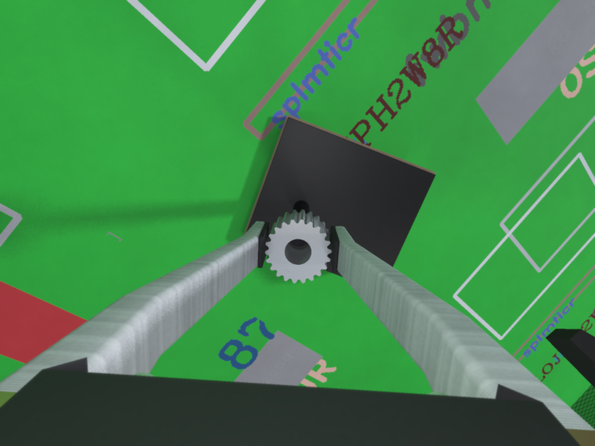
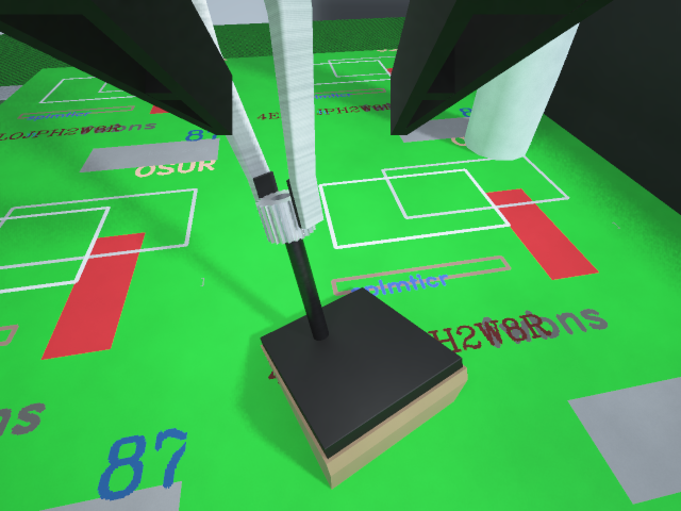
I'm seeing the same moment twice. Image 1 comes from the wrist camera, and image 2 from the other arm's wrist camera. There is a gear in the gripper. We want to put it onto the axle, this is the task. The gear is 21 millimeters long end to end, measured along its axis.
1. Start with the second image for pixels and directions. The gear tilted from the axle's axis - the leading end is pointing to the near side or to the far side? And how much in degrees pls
0°

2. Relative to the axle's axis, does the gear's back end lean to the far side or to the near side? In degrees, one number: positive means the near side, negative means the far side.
0

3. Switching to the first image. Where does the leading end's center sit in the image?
(299, 238)

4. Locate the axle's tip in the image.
(299, 236)

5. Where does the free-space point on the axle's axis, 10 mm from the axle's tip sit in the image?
(298, 241)

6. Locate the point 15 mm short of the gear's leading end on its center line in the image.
(298, 247)

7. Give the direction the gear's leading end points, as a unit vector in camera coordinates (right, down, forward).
[0.04, -0.22, 0.97]

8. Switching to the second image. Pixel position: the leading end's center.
(291, 233)

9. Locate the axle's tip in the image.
(293, 239)

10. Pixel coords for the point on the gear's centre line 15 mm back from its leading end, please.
(284, 207)

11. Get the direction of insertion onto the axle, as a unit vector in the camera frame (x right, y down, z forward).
[0.20, 0.88, 0.44]

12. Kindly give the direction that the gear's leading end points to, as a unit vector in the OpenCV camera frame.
[0.20, 0.88, 0.44]

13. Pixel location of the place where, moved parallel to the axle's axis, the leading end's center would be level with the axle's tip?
(293, 239)

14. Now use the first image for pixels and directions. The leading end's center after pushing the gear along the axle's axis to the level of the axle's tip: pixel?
(299, 236)

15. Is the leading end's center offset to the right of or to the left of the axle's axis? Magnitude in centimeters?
0.02 cm right
